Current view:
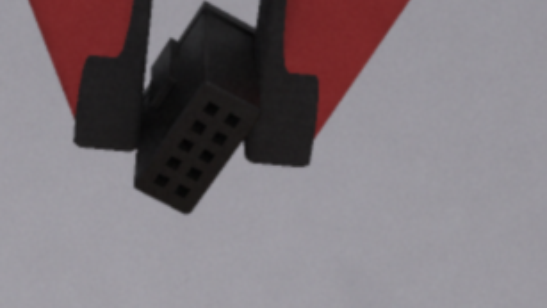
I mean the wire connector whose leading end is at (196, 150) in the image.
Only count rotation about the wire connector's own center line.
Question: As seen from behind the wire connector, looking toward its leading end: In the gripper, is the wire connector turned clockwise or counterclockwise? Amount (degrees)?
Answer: Counterclockwise, 25°
